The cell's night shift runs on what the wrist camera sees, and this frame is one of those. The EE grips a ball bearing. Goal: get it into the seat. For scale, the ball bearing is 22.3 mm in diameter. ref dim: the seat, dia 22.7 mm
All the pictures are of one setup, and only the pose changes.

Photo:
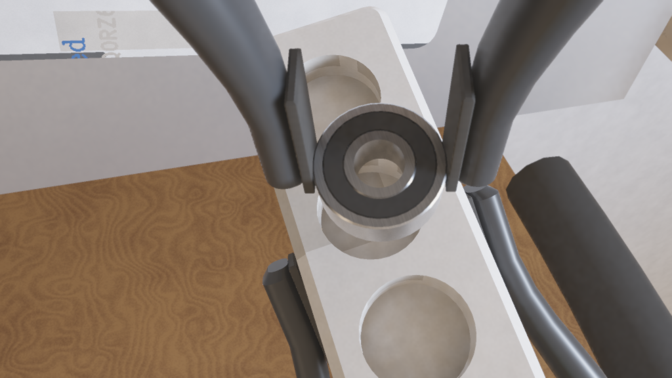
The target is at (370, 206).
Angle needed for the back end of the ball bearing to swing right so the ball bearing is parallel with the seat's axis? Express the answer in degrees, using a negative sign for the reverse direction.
+1

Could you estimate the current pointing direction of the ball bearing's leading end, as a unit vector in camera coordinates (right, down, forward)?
[0.07, 0.32, 0.95]

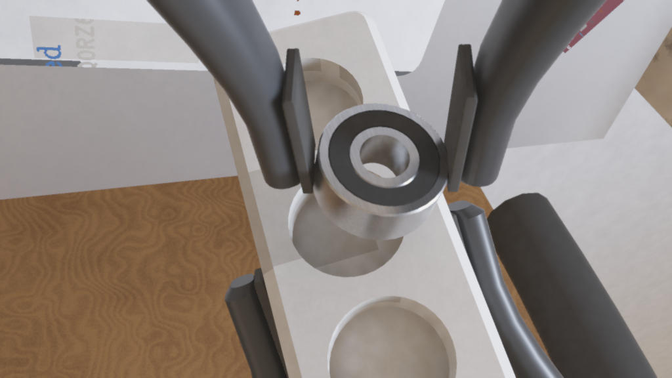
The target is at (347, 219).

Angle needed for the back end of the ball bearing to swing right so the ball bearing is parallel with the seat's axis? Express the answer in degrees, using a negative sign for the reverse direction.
-9

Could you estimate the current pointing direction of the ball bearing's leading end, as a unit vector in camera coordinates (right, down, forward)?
[-0.14, 0.50, 0.85]

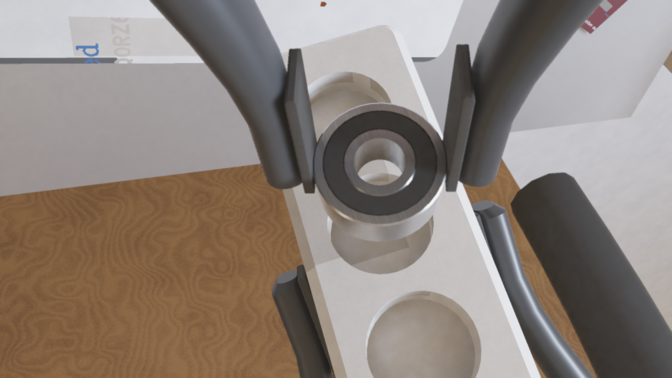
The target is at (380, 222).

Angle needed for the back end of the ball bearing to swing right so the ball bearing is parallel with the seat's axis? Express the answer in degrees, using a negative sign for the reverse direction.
0

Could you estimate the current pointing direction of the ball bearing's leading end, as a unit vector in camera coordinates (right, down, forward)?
[0.06, 0.36, 0.93]

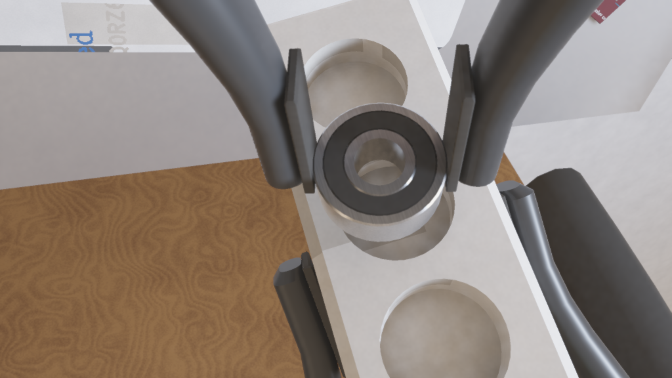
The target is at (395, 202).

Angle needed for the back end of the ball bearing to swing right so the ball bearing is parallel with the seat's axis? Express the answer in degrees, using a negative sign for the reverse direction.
0

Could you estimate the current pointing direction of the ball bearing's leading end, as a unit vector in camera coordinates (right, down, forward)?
[0.06, 0.36, 0.93]

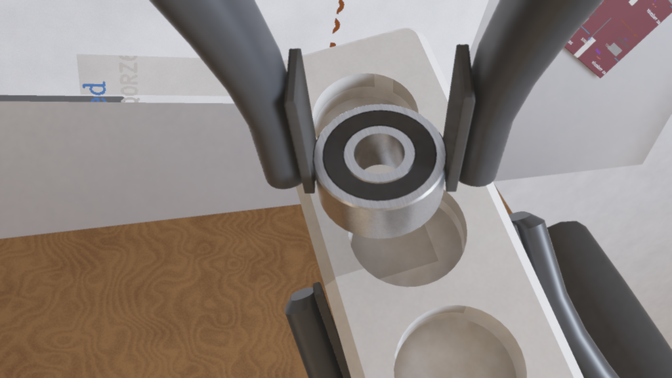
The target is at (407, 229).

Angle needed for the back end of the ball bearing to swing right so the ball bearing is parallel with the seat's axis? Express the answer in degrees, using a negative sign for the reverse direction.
+1

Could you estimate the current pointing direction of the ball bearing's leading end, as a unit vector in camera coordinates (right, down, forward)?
[0.06, 0.57, 0.82]

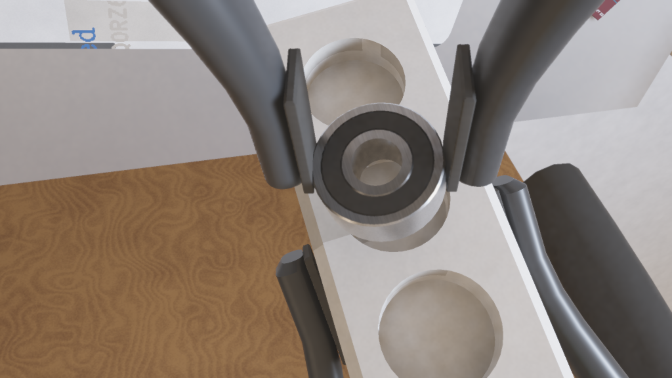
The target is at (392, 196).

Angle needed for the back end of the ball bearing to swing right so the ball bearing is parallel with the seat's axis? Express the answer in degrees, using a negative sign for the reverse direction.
+7

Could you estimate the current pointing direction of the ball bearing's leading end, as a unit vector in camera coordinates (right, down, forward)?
[0.18, 0.36, 0.92]

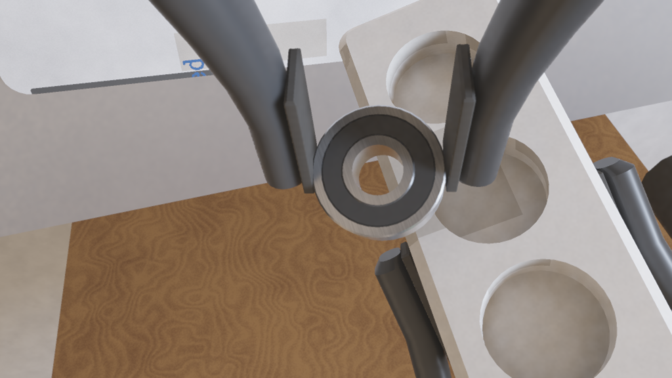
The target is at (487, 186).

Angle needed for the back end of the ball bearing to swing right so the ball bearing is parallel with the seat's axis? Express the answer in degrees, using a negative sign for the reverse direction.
-3

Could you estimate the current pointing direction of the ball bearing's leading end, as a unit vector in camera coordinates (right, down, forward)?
[0.15, 0.14, 0.98]

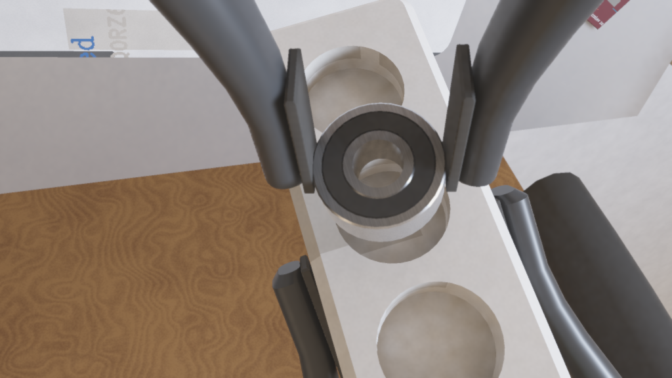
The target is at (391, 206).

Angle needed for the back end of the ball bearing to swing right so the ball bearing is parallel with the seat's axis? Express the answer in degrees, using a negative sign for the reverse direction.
+4

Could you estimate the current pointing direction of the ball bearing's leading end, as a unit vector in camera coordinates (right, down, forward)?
[0.12, 0.32, 0.94]
